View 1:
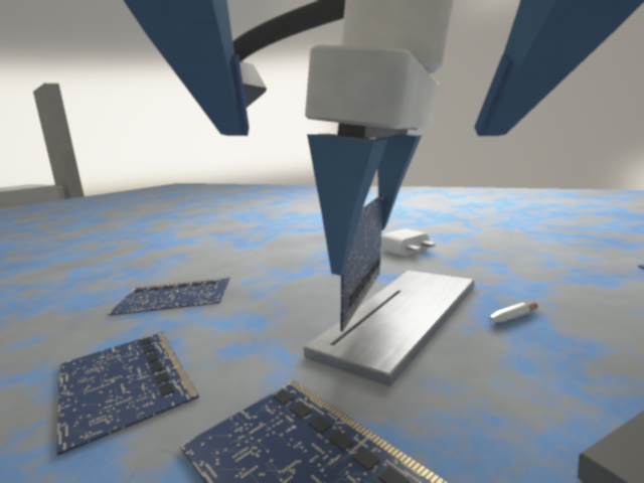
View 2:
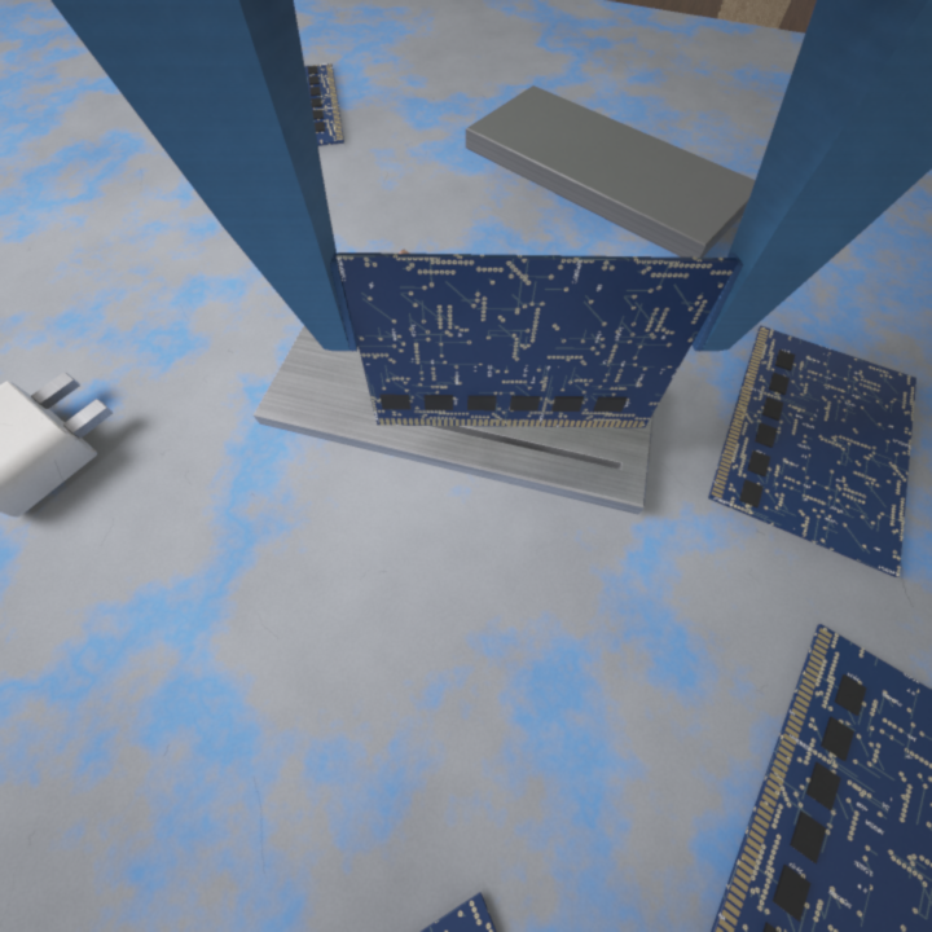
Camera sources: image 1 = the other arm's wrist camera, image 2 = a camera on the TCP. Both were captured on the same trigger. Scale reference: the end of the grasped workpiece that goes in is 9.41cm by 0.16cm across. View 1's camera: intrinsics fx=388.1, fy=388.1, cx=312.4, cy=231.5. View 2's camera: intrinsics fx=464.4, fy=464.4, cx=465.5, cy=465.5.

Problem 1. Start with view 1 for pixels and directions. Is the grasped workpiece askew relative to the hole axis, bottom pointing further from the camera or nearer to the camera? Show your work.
If it were straight, the grasped workpiece would be seen about 67° from end-on
It's seen about 64° from end-on
Its top leans 67 - 64 = 3° nearer to the camera, so its bottom points further from the camera
Final answer: Further

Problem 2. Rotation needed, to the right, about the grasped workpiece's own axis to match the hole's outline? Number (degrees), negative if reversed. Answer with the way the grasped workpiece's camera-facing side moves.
-15

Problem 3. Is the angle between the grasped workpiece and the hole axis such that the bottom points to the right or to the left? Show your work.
Bottom at (363,298)
50 mm back along its center line: (365,228)
If it were straight, that would be at (358,227)
The difference has a component of 6.7 px to the right
At about 1.54 px/mm, that's 6.7 / 1.54 = 4.4 mm
Its top leans asin(4.4 / 50) = 5° that way, so its bottom points to the left
Final answer: Left

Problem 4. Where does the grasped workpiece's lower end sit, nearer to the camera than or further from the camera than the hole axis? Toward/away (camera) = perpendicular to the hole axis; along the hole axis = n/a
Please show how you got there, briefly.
View 1: bottom at (363,298), hole at (370,314)
View 2: bottom at (511,425), hole at (495,437)
Let g be the gap along the axis, d the offset away from view 1's camera, and s the offset to the right in view 1
s ≈ -4.2 mm
In view 1 it looks 10.6 mm out along the axis: 0.9 g + 0.43 d = 10.6
In view 2 it looks 5.1 mm across the axis (right is positive): -0.92 d - 0.4 s = 5.1
Solving: g = 13.6 mm, d = -3.7 mm
Final answer: Nearer

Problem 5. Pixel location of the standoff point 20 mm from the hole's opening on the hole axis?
(368,287)

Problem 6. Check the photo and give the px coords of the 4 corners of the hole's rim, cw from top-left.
(330,343), (397,290), (400,291), (334,344)

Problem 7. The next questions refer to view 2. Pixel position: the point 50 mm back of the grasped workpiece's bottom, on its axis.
(530,307)

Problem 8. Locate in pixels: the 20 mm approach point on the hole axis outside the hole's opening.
(498,407)

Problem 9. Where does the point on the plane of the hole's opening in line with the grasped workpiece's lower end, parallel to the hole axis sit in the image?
(508,444)

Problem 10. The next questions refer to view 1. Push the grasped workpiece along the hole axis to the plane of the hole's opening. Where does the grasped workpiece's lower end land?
(364,316)
